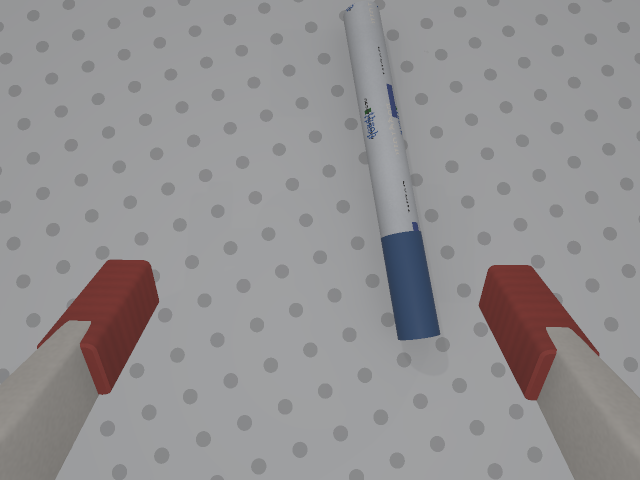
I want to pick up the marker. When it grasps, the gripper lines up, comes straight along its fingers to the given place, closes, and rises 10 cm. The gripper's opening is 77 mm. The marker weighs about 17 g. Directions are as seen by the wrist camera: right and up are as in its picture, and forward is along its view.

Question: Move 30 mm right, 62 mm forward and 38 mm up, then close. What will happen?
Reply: It slips out as the fingers close.

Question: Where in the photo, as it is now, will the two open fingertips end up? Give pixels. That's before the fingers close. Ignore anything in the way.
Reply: (297, 166) and (496, 169)

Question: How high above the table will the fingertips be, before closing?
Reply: 18 mm
